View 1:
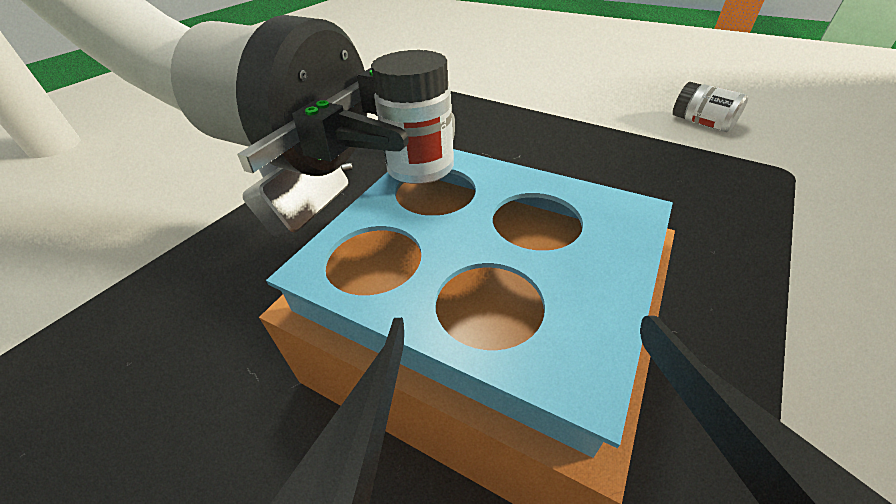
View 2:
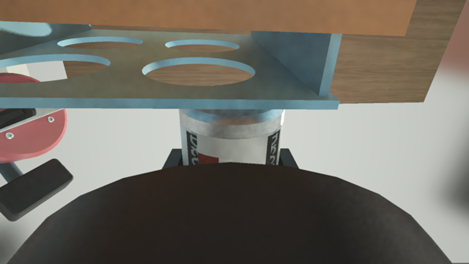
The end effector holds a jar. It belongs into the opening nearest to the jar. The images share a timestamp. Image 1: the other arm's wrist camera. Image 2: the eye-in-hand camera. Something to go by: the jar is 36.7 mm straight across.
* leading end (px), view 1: (420, 167)
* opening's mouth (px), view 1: (435, 189)
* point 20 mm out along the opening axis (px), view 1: (432, 156)
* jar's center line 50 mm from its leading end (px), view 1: (410, 74)
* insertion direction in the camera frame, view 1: [0.03, 0.71, 0.70]
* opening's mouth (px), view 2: (200, 76)
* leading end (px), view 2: (232, 97)
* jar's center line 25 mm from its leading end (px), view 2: (230, 158)
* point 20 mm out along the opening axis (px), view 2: (201, 122)
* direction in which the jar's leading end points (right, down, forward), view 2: [0.02, -0.89, -0.45]
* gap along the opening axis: 2.9 mm
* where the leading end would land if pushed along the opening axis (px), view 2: (232, 89)
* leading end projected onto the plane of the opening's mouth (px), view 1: (421, 172)
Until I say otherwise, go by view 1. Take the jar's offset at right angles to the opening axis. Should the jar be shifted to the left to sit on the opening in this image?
No
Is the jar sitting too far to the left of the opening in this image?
Yes
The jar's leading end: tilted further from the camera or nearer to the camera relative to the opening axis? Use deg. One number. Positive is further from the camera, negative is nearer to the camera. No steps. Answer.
-1.5
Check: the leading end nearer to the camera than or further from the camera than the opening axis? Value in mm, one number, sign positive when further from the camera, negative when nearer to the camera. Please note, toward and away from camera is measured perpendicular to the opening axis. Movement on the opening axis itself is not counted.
17.9
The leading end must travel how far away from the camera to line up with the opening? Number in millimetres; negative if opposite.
-17.9
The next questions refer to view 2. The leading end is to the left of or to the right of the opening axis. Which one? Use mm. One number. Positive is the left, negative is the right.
-11.6
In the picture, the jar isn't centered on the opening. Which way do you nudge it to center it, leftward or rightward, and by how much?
Leftward, 11.6 mm
